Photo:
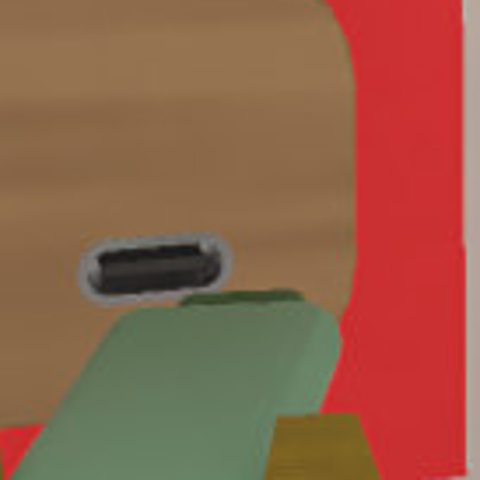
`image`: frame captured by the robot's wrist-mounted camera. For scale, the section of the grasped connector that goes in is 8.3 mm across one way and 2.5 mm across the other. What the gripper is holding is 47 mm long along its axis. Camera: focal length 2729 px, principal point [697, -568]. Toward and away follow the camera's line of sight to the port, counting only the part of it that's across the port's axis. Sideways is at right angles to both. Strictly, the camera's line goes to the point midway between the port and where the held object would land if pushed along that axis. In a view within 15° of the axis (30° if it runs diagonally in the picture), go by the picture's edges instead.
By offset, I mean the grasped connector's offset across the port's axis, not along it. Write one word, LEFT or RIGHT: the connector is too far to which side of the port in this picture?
RIGHT
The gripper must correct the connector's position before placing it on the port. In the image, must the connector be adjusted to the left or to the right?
To the left
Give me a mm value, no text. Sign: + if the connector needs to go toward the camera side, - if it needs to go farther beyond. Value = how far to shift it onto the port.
2
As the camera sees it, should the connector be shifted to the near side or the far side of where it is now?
the near side
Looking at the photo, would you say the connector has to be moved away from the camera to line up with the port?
No
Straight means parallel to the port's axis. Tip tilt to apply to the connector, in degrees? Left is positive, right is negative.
+16°
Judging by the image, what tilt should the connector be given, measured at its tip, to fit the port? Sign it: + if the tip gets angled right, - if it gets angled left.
-16°
